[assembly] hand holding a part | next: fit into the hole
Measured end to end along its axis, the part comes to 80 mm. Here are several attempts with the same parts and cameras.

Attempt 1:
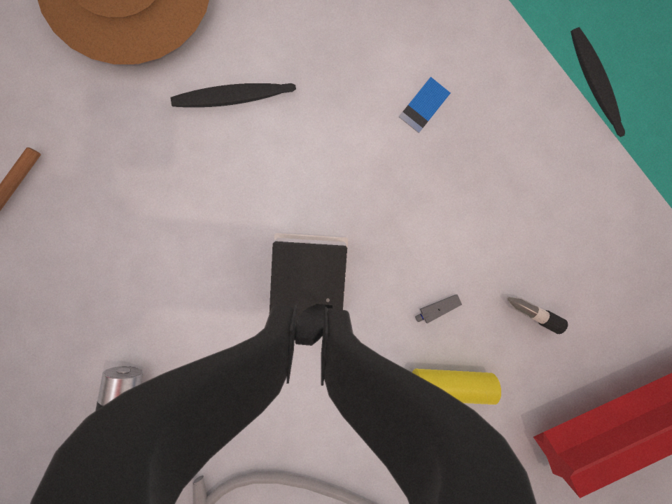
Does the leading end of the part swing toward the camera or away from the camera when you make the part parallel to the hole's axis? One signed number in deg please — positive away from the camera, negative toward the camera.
-8.3
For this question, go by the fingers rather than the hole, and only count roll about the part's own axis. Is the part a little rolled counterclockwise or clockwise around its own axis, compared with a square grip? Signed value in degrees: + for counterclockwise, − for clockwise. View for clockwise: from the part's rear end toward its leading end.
-0.3
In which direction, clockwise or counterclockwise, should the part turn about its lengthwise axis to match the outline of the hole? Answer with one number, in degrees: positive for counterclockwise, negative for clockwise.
0.7
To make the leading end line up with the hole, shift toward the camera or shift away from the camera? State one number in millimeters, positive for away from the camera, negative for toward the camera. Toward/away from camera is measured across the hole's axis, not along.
2.7
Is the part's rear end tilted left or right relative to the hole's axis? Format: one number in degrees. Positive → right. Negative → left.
-3.6

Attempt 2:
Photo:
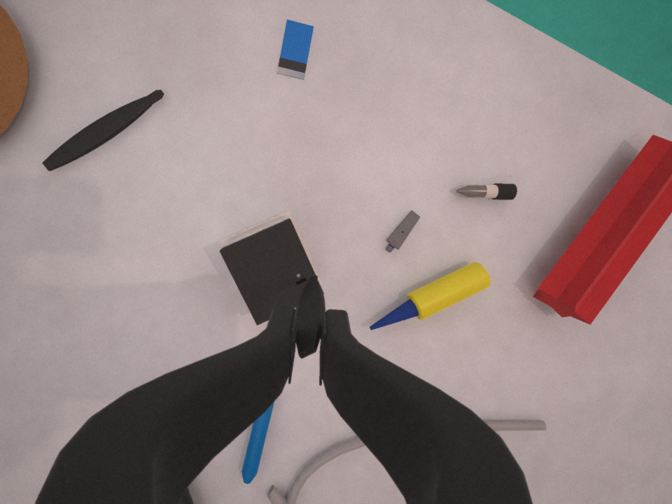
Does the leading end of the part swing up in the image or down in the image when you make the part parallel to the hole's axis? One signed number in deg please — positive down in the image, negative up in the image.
4.3
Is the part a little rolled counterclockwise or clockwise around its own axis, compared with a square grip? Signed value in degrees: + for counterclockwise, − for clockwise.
31.9
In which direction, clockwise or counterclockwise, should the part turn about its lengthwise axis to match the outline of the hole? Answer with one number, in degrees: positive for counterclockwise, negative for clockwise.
-4.3
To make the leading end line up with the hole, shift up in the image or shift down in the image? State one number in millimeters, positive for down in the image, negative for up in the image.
3.5
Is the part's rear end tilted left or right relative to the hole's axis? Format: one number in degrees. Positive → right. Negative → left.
-8.9

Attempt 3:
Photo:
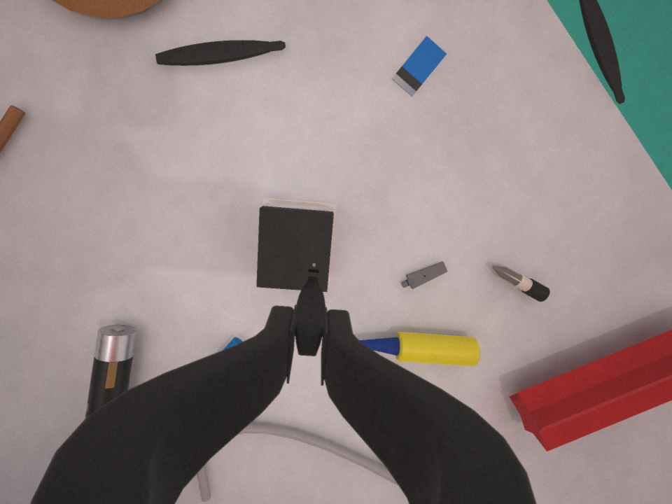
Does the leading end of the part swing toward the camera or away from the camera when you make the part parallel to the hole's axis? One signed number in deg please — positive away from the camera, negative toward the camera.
0.0
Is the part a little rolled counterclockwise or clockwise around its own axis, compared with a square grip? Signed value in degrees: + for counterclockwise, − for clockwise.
0.0
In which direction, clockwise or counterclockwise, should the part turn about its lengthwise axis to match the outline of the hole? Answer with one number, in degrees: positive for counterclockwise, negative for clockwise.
0.0
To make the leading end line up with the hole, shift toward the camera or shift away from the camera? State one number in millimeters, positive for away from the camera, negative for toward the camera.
0.0
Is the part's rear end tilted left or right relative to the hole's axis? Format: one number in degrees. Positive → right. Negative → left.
0.0

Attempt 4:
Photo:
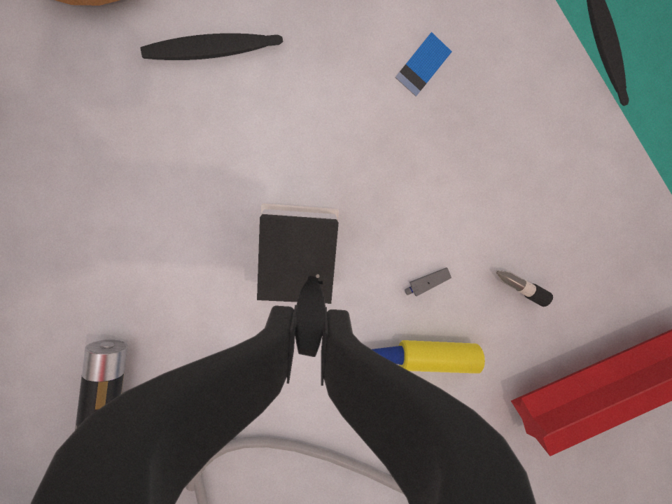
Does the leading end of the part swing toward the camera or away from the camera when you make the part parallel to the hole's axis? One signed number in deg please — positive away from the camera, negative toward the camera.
-2.0
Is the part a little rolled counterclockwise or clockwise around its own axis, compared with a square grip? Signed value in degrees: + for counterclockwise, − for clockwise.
-8.6
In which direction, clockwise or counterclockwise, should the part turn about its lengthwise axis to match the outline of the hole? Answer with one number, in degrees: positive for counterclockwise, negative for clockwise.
8.6
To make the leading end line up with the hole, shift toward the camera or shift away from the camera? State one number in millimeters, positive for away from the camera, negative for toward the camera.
3.7
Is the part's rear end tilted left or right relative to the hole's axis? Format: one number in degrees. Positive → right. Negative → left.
-2.6

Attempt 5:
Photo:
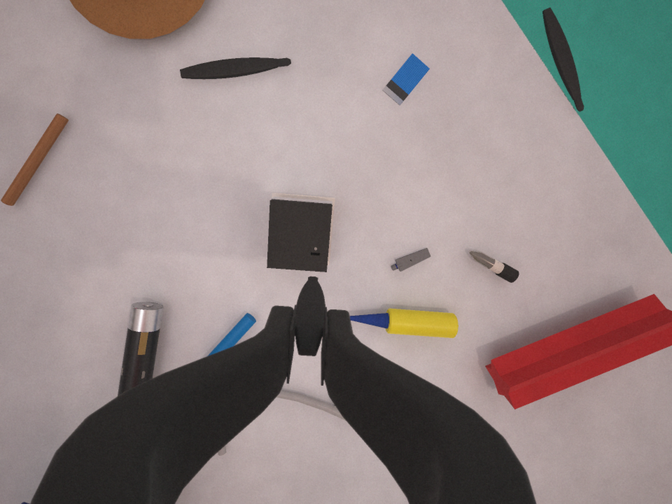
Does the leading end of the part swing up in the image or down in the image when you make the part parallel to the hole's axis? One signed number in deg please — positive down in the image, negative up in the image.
0.0
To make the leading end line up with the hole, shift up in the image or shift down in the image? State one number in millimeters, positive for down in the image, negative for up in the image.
-1.1
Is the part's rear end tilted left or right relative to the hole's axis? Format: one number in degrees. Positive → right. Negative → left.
0.0

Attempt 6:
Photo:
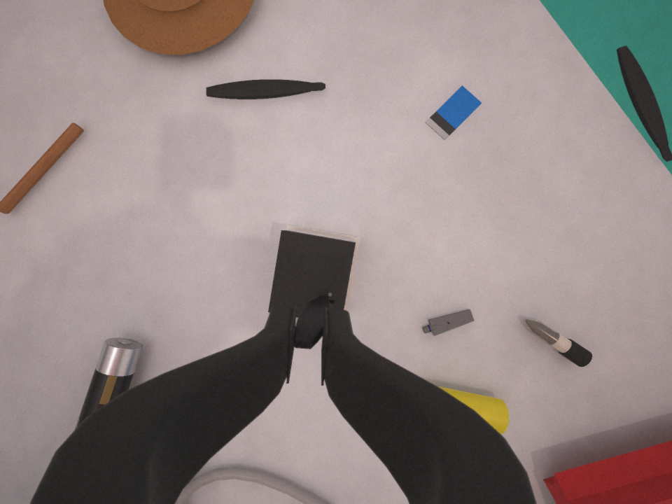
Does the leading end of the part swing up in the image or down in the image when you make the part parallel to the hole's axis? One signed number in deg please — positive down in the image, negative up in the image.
0.0
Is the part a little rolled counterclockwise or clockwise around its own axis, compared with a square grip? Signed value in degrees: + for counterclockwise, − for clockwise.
1.1
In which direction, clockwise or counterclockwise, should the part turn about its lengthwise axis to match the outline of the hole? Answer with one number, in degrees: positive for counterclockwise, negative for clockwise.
-6.4
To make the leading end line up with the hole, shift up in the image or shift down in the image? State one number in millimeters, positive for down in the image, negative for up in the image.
2.9
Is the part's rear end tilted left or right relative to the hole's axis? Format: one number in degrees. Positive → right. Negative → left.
0.0

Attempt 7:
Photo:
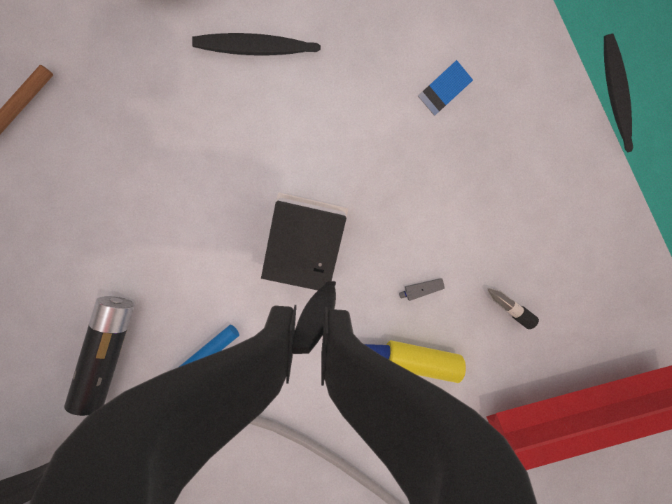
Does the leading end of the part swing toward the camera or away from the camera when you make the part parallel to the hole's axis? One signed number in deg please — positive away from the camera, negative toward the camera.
-2.6
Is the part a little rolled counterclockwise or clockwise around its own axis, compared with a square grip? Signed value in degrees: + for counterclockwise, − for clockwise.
9.6
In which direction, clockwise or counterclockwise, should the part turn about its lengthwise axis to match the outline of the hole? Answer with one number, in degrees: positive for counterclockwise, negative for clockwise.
-17.9
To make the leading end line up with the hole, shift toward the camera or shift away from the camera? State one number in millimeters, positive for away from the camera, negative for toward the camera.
-1.7
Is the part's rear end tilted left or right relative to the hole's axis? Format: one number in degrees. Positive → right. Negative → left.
-8.7

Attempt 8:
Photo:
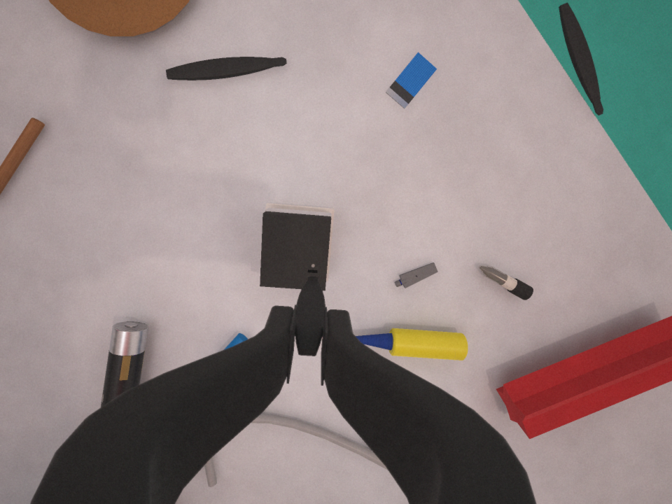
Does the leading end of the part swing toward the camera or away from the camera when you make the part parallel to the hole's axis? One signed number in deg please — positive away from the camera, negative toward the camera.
0.0
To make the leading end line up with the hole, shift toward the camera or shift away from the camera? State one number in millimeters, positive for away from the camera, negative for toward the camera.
4.9
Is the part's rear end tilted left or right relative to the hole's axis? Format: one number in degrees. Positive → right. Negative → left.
0.0
